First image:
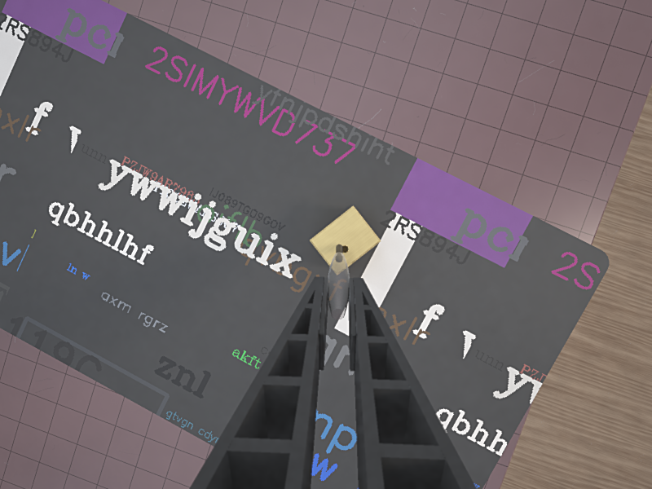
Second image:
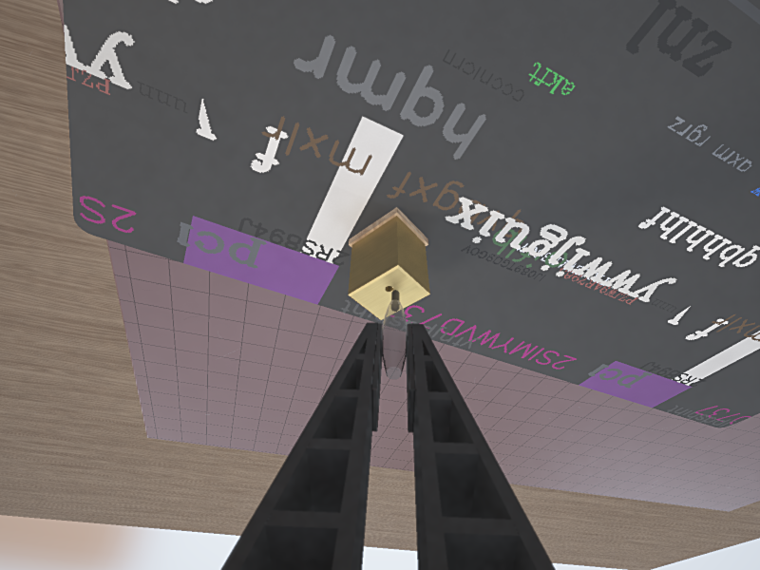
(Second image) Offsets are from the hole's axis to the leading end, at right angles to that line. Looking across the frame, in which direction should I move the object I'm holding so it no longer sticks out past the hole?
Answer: To the left.
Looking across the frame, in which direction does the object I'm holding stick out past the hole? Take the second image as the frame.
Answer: To the right.
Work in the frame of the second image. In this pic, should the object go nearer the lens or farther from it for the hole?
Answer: Nearer
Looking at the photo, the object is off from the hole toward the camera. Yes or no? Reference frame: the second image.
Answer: No
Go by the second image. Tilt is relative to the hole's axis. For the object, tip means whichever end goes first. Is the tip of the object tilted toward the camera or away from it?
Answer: away
